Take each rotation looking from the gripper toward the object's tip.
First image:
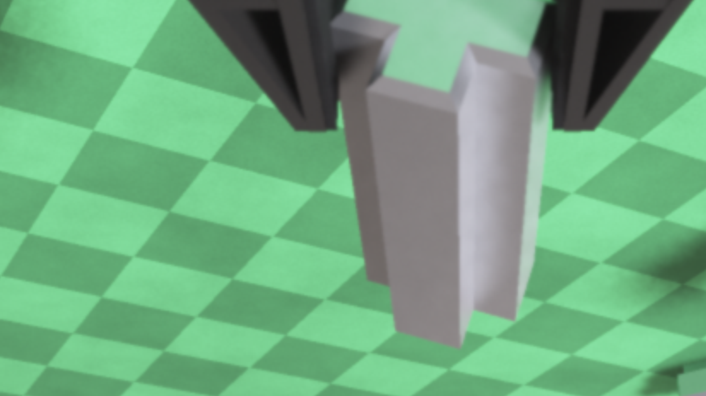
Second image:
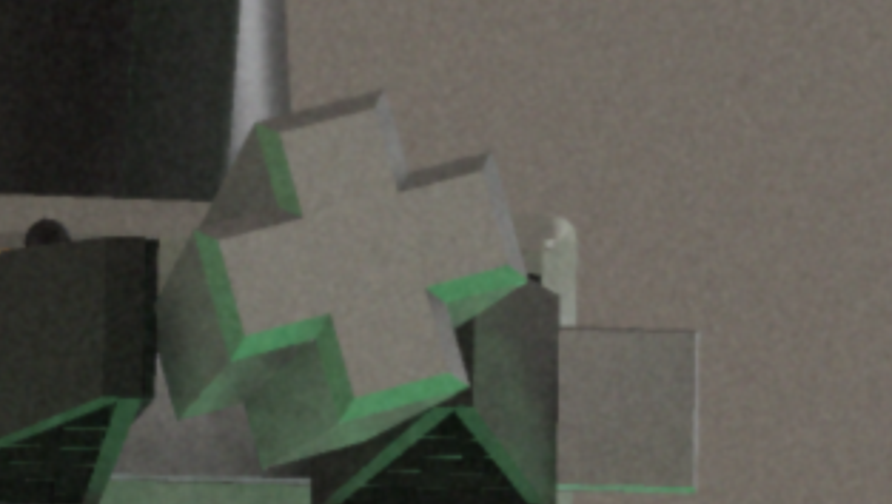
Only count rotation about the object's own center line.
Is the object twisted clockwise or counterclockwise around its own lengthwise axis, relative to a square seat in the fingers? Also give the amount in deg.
clockwise, 17°
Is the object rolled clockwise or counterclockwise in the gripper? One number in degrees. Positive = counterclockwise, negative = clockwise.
-17
